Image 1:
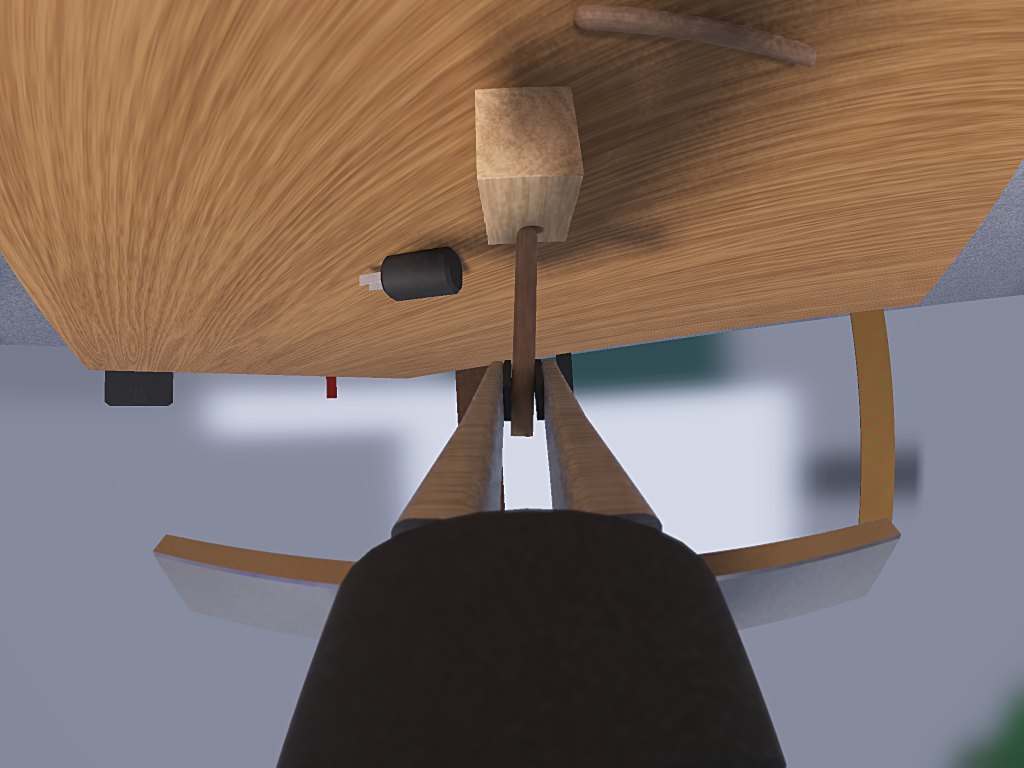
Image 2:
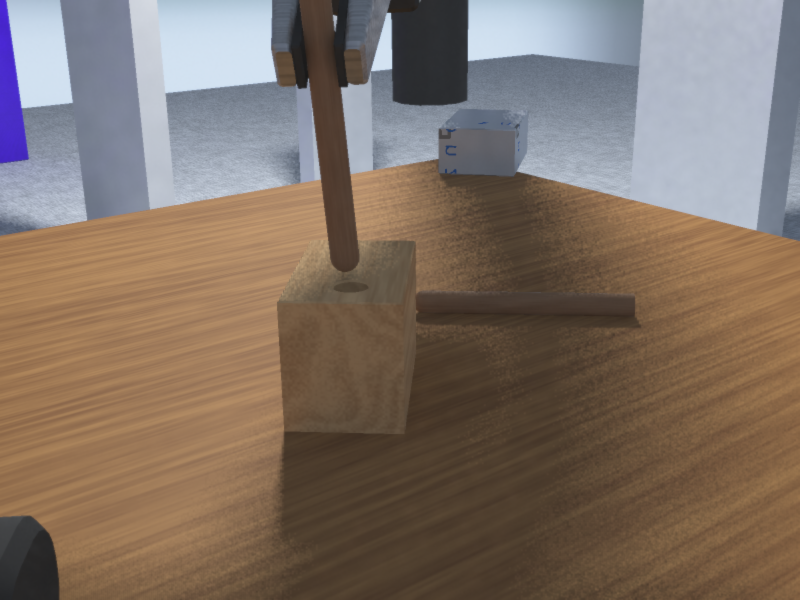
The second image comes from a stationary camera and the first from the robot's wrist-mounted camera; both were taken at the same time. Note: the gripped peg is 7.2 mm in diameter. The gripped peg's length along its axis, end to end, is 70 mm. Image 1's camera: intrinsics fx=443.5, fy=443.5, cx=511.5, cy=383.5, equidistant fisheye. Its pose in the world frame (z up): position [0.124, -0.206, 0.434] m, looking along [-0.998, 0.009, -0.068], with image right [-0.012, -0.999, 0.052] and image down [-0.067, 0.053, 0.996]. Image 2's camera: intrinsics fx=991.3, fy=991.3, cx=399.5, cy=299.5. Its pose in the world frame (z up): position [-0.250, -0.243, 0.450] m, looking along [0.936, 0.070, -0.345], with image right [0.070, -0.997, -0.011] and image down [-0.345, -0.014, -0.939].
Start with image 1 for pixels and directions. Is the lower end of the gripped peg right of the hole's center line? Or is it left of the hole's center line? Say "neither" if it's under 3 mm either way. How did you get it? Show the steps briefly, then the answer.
Tip at [527, 228], hole at [531, 230]
Gap along the axis ≈ 1.7 mm
Pushed straight in, it lands at [526, 223]
Its miss has a component of 4.2 px left
Scale that way ≈ 2.86 px/mm
Offset = 4.2 / 2.86 = 1.5 mm
Final answer: neither
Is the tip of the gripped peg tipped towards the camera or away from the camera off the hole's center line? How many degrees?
Away, 1°
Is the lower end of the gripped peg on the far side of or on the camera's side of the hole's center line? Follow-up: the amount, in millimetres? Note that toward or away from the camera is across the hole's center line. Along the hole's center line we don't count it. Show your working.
Image 1: tip at [527, 228], hole at [531, 230]
Image 2: tip at [346, 271], hole at [350, 286]
Let g be the gap along the axis, d the offset away from image 1's camera, and s the offset to the right in image 1
s ≈ -1.5 mm
In image 1 it looks -1.1 mm out along the axis: 0.92 g + 0.4 d = -1.1
In image 2 it looks 3.7 mm out along the axis: 0.94 g - 0.33 d - 0.02 s = 3.7
Solving: g = 1.6 mm, d = -6.5 mm
Final answer: Camera's side, 6.5 mm
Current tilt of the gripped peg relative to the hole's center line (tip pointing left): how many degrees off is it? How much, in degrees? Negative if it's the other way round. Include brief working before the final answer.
Tip at [527, 228]
50 mm back along its center line: [523, 373]
If it were straight, that would be at [536, 373]
The difference has a component of 12.7 px left
At about 3.14 px/mm, that's 12.7 / 3.14 = 4.0 mm
Its back end leans asin(4.0 / 50) = 5° that way, so its tip points right
Final answer: -5
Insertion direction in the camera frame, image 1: [-0.05, -1.00, 0.07]
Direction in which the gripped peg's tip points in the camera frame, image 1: [0.03, -1.00, 0.08]
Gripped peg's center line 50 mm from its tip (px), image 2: [323, 66]
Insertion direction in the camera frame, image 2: [0.01, 0.94, 0.34]
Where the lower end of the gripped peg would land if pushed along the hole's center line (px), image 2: [346, 277]
